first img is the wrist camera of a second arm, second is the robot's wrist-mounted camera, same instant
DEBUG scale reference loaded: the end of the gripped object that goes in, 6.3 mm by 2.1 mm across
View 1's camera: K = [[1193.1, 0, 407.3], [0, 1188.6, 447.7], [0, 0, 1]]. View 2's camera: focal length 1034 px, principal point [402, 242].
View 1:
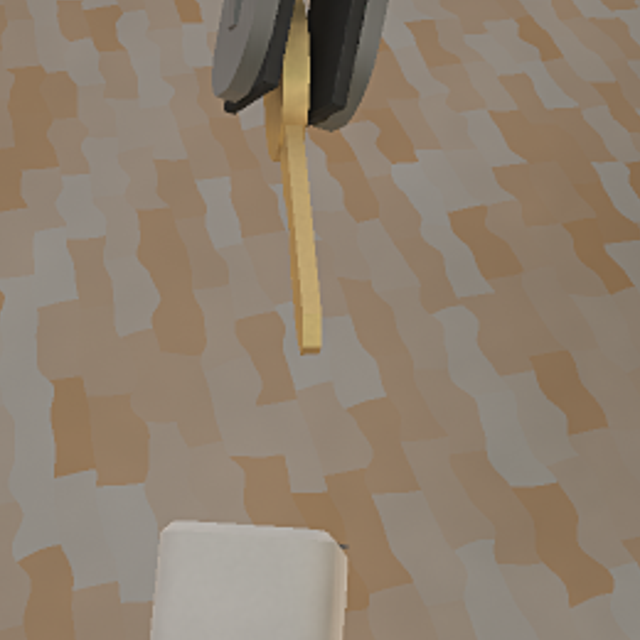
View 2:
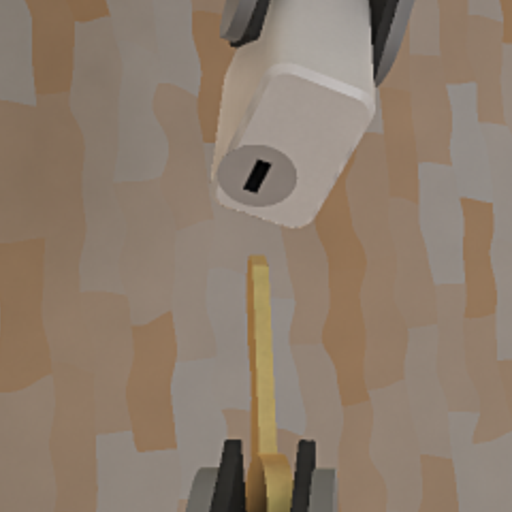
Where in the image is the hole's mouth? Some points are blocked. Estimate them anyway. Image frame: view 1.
[296, 543]
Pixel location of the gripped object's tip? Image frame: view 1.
[310, 351]
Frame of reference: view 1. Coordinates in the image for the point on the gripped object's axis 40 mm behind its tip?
[284, 71]
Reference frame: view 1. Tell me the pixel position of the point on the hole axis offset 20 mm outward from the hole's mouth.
[309, 372]
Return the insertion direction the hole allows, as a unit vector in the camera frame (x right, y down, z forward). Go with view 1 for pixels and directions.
[-0.06, 0.98, -0.16]
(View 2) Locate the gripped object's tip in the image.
[256, 258]
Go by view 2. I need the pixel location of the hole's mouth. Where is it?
[257, 176]
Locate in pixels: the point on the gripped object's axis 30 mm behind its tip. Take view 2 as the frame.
[264, 469]
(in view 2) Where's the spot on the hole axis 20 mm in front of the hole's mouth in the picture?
[249, 265]
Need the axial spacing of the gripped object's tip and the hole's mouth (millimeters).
21.7 mm
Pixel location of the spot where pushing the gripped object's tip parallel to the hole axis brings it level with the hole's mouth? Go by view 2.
[263, 160]
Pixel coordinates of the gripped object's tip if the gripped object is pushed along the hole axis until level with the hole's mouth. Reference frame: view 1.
[295, 541]
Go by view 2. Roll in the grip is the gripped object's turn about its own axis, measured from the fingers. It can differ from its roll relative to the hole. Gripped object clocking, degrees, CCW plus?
-15°
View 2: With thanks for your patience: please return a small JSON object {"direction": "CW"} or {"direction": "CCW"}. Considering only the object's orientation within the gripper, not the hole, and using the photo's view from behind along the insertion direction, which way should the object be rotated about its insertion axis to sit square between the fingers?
{"direction": "CCW"}
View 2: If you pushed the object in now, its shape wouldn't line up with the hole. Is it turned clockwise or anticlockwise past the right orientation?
It's turned anticlockwise past it.
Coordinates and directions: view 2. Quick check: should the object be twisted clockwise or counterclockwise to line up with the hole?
clockwise
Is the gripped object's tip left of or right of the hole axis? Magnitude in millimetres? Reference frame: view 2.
right, 0.8 mm
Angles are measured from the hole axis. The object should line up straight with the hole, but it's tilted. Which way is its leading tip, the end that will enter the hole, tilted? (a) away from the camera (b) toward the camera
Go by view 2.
b
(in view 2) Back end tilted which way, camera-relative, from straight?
Away from the camera.
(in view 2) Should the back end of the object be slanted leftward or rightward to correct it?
It should be slanted leftward.
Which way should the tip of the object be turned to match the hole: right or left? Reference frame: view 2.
Right
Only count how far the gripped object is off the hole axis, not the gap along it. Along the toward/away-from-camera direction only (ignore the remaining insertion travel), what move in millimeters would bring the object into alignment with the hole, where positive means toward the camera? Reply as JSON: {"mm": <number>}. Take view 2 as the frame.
{"mm": -3.1}
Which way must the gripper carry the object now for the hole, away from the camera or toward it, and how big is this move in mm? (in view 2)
Away from the camera, 3.1 mm.
